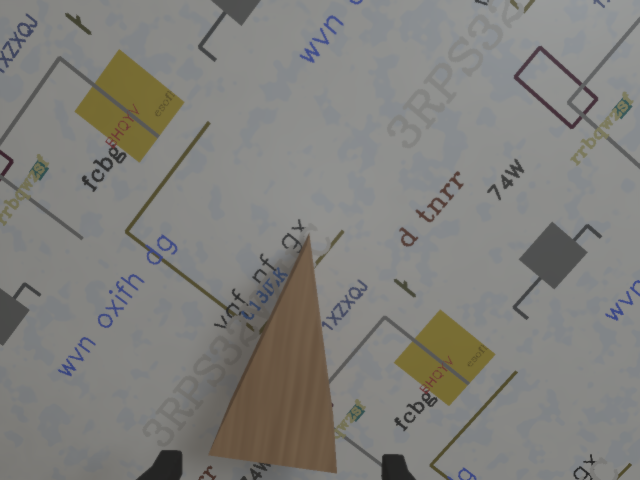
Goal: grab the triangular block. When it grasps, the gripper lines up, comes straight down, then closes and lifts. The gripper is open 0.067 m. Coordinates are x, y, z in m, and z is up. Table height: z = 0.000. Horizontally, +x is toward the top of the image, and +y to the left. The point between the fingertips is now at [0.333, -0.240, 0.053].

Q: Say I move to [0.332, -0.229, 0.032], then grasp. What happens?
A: It's held firmly, and lifts cleanly.
